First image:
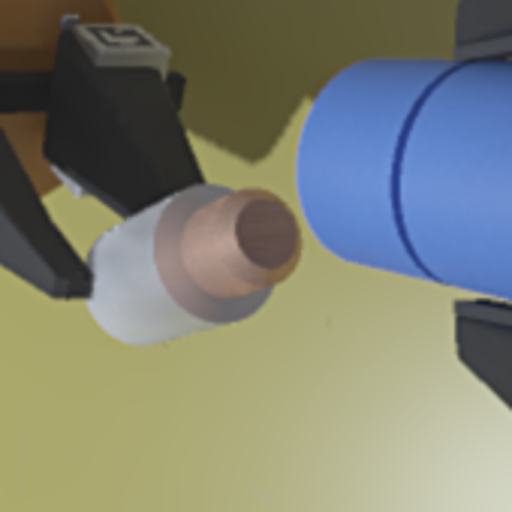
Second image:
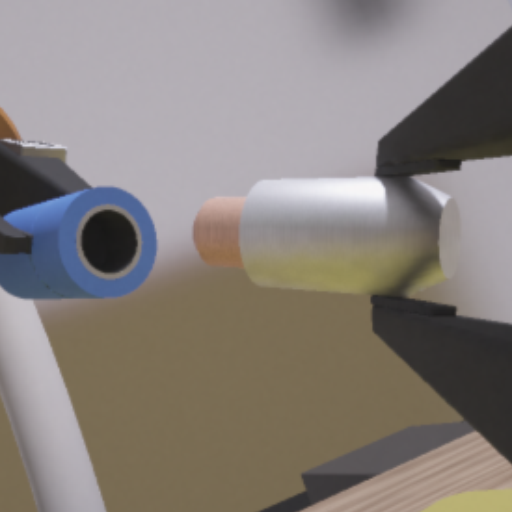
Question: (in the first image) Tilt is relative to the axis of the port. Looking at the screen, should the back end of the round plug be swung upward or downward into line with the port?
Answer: upward

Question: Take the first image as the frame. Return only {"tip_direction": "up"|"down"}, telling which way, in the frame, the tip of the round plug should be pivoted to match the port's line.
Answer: {"tip_direction": "down"}

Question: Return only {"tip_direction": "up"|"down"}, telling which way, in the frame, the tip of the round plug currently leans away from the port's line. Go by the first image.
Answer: {"tip_direction": "up"}

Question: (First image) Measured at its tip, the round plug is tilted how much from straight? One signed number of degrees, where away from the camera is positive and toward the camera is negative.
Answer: -10°

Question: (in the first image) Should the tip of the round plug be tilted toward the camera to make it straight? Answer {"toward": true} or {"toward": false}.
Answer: {"toward": false}

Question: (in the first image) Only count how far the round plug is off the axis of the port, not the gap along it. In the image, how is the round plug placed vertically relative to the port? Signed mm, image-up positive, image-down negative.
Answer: -11.4 mm

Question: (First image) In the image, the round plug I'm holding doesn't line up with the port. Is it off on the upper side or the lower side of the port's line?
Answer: lower

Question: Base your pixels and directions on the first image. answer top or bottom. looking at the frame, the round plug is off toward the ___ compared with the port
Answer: bottom
